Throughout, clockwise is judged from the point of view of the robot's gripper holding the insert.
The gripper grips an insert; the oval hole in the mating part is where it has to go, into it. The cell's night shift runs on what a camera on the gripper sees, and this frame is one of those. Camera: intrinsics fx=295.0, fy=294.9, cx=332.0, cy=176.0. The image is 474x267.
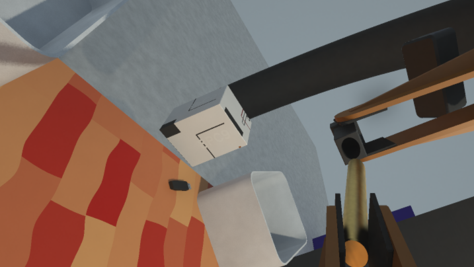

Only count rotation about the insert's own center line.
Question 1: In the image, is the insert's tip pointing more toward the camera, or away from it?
Away

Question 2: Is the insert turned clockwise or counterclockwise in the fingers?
Counterclockwise

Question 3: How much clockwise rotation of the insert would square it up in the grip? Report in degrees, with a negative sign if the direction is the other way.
+21
